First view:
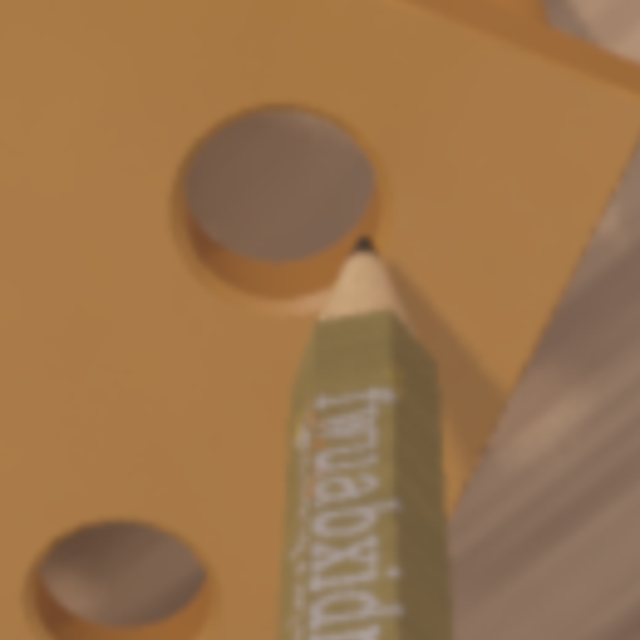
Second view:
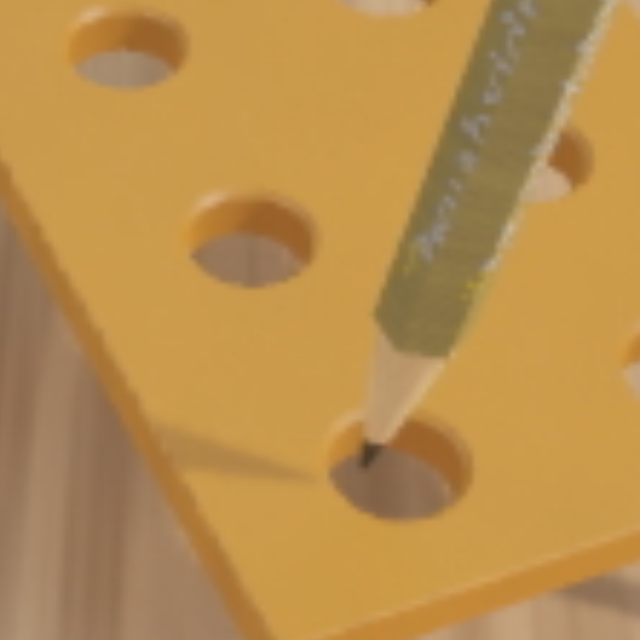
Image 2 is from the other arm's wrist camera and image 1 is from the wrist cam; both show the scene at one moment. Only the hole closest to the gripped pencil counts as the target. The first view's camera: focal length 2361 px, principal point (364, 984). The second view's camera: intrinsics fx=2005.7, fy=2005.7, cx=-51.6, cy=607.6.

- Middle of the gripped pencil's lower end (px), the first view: (364, 241)
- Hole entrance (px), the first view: (281, 213)
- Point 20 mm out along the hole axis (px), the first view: (292, 369)
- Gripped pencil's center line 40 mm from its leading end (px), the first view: (364, 539)
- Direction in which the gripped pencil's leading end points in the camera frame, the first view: [0.00, -0.62, 0.78]
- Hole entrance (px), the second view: (396, 462)
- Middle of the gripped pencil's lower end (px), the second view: (363, 466)
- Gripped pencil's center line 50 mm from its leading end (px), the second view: (533, 50)
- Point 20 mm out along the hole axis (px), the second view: (431, 318)
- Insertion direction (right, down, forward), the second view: [0.03, 0.57, 0.82]
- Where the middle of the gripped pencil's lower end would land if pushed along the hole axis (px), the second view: (358, 489)
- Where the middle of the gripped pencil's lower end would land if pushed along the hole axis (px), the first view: (361, 216)
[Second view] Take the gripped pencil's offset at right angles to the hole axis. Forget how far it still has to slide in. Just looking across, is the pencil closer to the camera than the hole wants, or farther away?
closer
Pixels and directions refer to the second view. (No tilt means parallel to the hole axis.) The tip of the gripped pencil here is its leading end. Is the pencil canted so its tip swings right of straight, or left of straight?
Left
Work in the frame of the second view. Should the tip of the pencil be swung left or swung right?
It should be swung right.
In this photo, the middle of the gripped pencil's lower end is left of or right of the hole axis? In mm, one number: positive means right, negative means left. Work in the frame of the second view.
-2.9
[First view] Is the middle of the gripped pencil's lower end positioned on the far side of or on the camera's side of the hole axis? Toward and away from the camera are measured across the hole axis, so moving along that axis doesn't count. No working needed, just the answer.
Far side
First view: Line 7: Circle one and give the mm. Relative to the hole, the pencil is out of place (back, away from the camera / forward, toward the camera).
Back, away from the camera, 0.8 mm
